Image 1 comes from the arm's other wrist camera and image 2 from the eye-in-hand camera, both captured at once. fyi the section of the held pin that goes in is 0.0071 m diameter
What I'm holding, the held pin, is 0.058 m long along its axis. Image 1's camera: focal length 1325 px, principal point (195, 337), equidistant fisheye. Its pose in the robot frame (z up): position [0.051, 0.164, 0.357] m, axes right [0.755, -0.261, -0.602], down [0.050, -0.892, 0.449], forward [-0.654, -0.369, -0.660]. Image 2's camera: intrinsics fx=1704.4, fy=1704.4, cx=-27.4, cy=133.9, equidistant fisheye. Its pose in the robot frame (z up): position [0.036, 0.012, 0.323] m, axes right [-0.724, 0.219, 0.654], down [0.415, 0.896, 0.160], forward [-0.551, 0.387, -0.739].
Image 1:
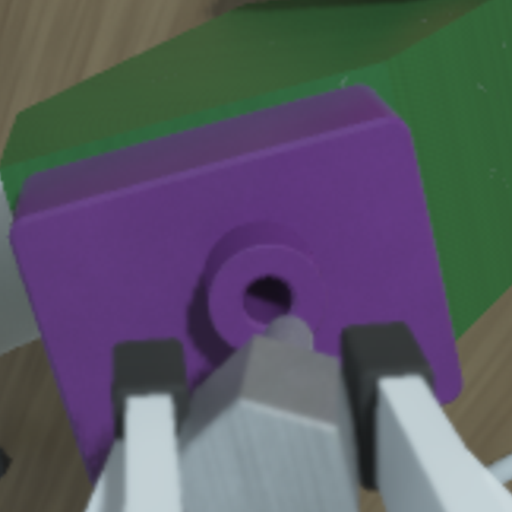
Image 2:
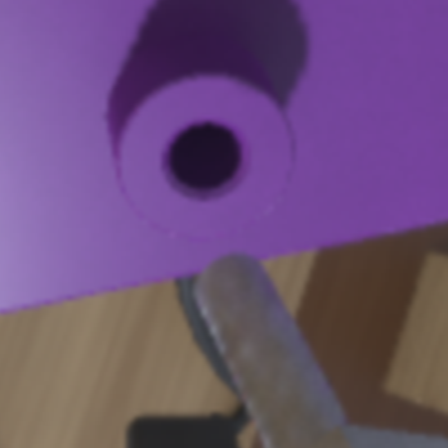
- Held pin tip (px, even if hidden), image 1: (288, 338)
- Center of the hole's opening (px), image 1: (268, 302)
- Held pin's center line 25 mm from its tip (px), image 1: (279, 392)
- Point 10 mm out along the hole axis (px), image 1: (275, 325)
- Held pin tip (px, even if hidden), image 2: (228, 279)
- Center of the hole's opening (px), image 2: (206, 159)
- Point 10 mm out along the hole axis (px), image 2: (219, 200)
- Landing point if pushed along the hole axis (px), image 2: (199, 181)
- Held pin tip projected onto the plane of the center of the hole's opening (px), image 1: (271, 287)
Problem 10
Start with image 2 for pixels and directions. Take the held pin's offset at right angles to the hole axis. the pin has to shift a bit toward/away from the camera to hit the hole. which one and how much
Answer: toward, 2 mm
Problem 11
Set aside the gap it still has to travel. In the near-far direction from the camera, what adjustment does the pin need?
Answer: Move it nearer the camera.
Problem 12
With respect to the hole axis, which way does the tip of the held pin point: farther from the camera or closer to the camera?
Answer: Closer
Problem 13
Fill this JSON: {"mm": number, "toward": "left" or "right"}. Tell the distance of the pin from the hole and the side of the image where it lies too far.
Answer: {"mm": 1, "toward": "left"}
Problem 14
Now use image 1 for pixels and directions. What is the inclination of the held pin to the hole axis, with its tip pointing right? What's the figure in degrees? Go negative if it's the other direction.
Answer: 7
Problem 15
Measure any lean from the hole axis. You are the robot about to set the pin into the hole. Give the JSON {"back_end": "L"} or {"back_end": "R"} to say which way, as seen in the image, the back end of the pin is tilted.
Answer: {"back_end": "L"}
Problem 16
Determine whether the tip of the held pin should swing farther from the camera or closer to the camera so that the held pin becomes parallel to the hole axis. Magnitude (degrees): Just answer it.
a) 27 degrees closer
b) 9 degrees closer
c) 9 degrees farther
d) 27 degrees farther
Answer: b
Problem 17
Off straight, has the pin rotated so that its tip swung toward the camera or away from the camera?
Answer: Away from the camera
